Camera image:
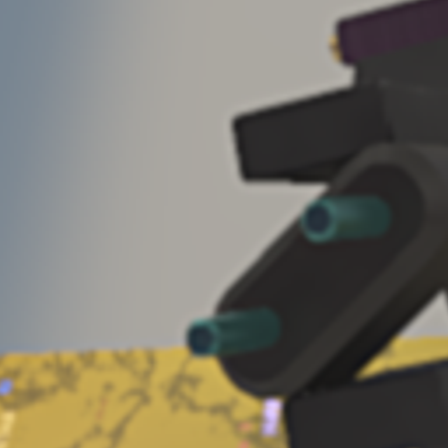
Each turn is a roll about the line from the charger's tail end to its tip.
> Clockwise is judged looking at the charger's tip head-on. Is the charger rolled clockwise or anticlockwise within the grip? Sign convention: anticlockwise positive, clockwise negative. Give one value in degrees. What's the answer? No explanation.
30.2

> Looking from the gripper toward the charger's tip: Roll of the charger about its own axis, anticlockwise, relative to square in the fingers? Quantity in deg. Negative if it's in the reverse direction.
-30.2

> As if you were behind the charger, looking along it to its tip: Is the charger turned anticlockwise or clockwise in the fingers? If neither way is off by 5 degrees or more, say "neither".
Clockwise

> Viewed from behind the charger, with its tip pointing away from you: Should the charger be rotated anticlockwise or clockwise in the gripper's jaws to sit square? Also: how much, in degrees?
Anticlockwise, 30.2 degrees
